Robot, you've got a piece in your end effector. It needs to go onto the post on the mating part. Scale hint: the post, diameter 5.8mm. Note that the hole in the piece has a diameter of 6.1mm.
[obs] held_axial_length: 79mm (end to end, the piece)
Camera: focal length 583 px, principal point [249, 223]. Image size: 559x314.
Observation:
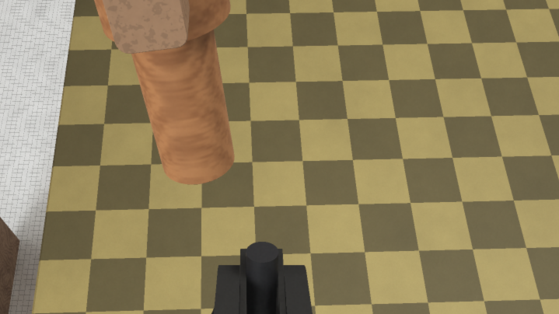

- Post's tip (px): [262, 251]
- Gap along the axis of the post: 21.4 mm
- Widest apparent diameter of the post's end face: 33 px
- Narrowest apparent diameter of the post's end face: 21 px
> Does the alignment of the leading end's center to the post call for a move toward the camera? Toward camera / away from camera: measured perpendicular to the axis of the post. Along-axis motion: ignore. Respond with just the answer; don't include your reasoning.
No
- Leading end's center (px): [199, 162]
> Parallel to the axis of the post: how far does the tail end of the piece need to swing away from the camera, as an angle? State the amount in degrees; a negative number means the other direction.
7
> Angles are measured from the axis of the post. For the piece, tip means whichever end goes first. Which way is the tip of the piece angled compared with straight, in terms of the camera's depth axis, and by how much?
Away from the camera, 7°
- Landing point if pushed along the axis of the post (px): [205, 269]
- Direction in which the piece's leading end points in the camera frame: [0.11, 0.71, 0.70]
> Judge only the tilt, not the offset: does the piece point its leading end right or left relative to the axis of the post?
Right
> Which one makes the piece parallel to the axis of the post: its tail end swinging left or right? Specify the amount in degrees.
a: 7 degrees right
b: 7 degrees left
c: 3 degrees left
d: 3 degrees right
a
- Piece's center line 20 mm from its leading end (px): [171, 36]
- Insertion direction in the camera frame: [0.00, 0.80, 0.61]
